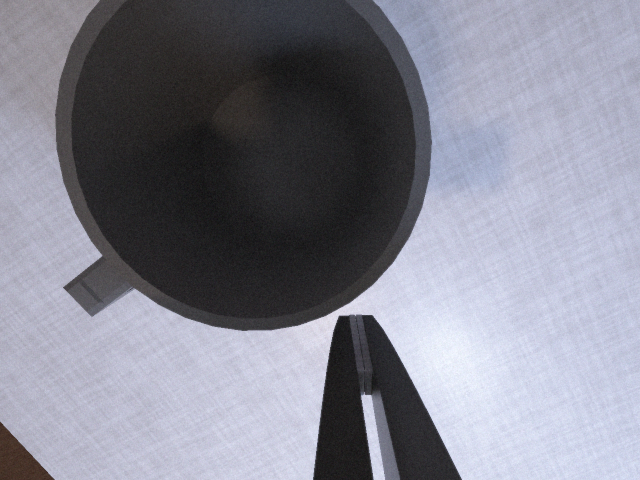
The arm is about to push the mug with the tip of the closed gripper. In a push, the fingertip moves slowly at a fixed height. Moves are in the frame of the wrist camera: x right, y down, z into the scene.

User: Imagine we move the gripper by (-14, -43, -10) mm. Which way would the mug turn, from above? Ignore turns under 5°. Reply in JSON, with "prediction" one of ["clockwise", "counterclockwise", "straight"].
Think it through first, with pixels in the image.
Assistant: The push goes from (355, 324) to (315, 200).
In the image, it goes mostly up.
The center of mass is at (263, 173). Projected to the push's height, it's at (252, 174).
The push's line passes right of the center of mass.
Pushing up, right of the center of mass, turns it counterclockwise.
Answer: {"prediction": "counterclockwise"}
